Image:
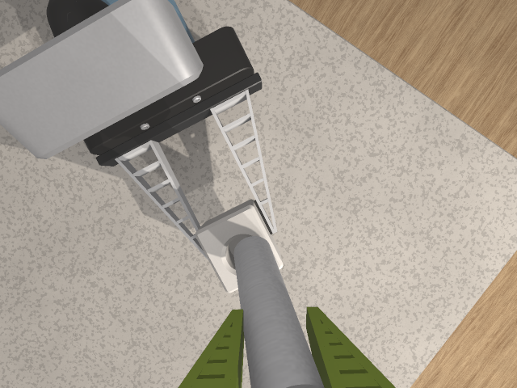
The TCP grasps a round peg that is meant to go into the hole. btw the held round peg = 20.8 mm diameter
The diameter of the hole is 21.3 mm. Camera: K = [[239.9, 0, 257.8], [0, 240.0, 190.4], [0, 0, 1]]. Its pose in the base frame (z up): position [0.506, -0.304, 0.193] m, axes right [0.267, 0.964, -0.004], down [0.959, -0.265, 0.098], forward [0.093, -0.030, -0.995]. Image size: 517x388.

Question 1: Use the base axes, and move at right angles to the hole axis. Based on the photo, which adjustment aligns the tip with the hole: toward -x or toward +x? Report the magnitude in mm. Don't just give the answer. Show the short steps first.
Move to the right ≈ -4.8 mm, along [0.38, 0.93, -0.01]
Move further from the camera ≈ 3.9 mm, along [0.93, -0.38, -0.01]
x: -4.8 × 0.38 + 3.9 × 0.93 = 1.8 mm
Answer: +x, 1.8 mm
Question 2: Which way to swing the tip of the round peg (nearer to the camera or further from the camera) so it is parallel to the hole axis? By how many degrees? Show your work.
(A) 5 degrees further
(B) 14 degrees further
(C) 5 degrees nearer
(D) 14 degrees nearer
Tip at (252, 252)
50 mm back along its center line: (273, 334)
If it were straight, that would be at (249, 305)
The difference has a component of 31.1 px further from the camera
At about 2.65 px/mm, that's 31.1 / 2.65 = 11.7 mm
Its back end leans asin(11.7 / 50) = 14° that way, so its tip points nearer to the camera
Answer: B
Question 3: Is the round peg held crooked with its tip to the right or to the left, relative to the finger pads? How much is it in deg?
Left, 9 degrees
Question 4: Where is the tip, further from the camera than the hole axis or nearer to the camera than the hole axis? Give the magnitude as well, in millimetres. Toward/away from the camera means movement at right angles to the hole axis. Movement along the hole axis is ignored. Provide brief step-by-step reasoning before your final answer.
Tip at (252, 252), hole at (243, 255)
Gap along the axis ≈ 3.9 mm
Pushed straight in, it lands at (252, 249)
Its miss has a component of 6.7 px nearer to the camera
Scale that way ≈ 1.7 px/mm
Offset = 6.7 / 1.7 = 3.9 mm
Answer: Nearer, 3.9 mm
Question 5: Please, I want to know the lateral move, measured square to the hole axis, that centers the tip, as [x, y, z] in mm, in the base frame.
[1.8, -6.0, 0.0]
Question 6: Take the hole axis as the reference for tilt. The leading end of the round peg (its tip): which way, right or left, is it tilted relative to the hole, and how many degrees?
Left, 12°
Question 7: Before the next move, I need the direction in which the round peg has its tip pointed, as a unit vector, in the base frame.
[-0.30, -0.10, -0.95]
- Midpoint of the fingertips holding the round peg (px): (275, 318)
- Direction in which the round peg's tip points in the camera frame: [-0.17, -0.36, 0.92]
